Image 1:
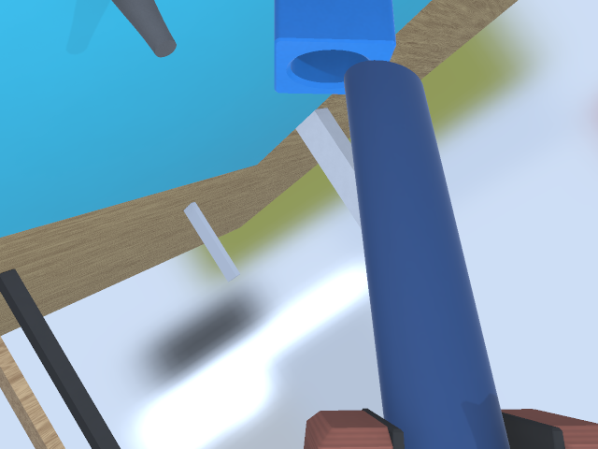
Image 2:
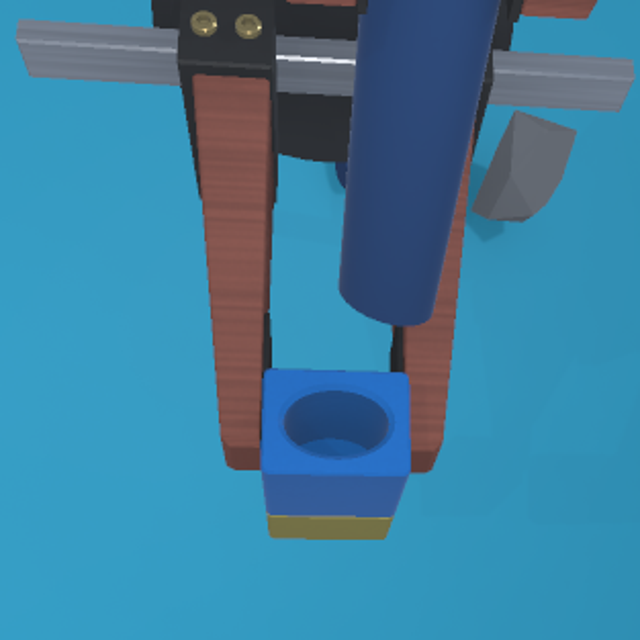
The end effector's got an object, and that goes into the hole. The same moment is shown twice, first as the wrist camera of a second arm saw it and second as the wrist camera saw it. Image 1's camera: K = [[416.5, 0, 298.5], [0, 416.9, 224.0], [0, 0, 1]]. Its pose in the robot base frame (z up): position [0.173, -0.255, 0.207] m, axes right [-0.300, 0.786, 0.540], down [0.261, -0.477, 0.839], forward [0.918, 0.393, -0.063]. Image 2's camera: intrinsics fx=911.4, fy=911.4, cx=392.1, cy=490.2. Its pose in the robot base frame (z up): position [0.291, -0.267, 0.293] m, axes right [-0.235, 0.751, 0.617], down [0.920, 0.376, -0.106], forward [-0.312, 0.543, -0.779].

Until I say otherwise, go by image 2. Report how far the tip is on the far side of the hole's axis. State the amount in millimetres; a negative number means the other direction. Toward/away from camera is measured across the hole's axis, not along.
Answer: 14.8

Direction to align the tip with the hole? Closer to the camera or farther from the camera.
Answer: closer

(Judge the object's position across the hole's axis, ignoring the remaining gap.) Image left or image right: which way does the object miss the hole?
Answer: Image right

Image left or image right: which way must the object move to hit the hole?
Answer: Image left

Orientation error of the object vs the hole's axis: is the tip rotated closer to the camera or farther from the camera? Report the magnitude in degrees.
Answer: 12° closer

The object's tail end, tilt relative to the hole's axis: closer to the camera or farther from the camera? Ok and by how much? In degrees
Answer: 12° farther

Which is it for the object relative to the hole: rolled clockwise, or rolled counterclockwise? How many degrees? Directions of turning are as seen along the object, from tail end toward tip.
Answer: 25° clockwise
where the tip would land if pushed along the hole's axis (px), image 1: (378, 20)
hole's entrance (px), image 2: (336, 420)
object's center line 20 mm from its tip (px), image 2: (400, 196)
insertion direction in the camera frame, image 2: [-0.10, 0.30, 0.95]
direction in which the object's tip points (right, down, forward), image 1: [-0.04, -0.88, 0.47]
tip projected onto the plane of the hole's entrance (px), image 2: (378, 339)
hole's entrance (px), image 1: (330, 70)
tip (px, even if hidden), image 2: (385, 301)
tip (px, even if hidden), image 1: (383, 82)
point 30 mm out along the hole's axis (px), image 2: (346, 330)
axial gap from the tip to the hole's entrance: 12.2 mm

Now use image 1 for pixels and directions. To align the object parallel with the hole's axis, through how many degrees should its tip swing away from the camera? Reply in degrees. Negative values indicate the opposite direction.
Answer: -12

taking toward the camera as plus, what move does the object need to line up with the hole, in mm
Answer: -12.3 mm
